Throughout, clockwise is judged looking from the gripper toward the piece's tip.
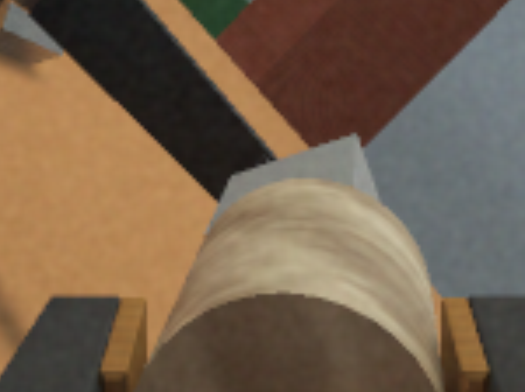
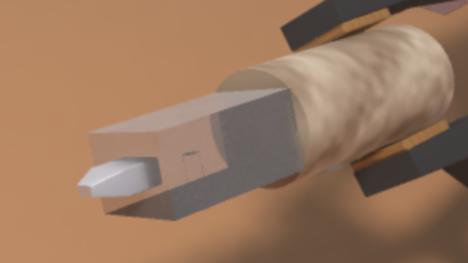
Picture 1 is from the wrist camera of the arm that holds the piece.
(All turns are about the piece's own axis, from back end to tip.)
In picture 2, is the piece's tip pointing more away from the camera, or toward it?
Toward
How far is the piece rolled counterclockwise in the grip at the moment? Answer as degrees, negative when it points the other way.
19
